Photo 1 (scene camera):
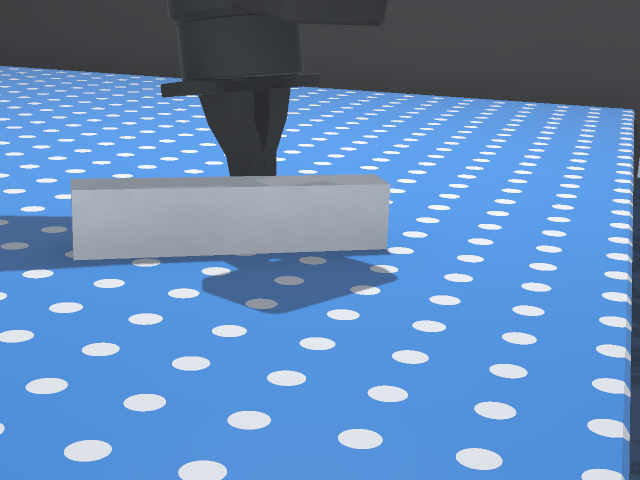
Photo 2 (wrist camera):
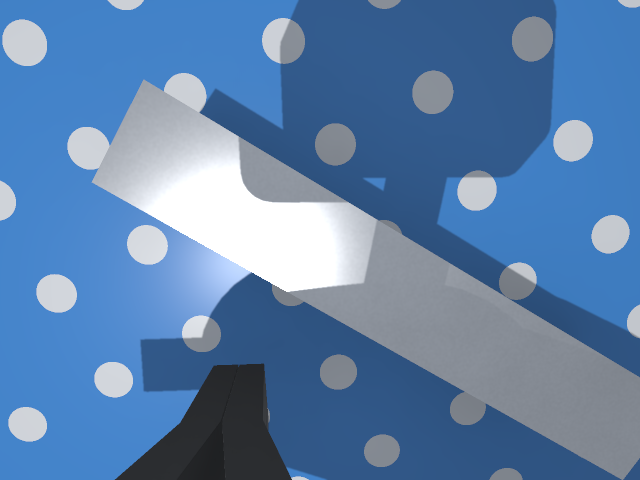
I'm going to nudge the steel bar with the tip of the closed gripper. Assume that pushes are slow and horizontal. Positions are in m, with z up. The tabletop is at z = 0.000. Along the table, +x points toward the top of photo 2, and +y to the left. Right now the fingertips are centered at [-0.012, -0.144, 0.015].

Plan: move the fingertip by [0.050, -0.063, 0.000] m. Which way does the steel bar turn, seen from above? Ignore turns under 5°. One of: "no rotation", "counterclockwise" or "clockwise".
clockwise

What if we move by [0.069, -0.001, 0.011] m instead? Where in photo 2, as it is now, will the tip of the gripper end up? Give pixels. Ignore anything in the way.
[226, 104]
